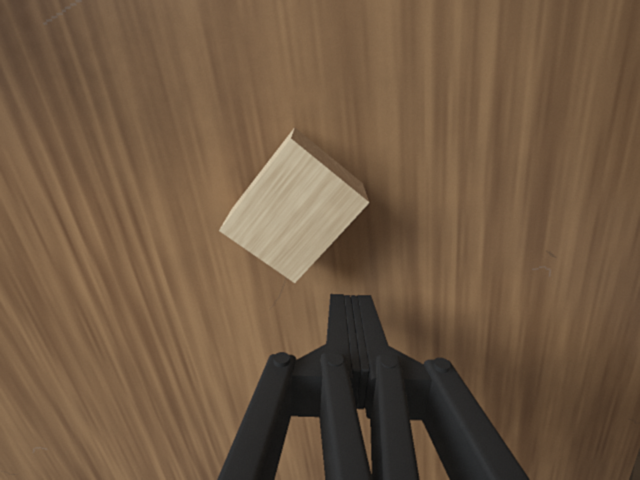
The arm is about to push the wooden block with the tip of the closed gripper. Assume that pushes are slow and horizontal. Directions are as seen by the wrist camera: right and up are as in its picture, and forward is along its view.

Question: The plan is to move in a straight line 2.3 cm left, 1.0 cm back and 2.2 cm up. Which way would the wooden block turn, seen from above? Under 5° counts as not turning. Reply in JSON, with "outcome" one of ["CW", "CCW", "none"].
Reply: {"outcome": "CW"}
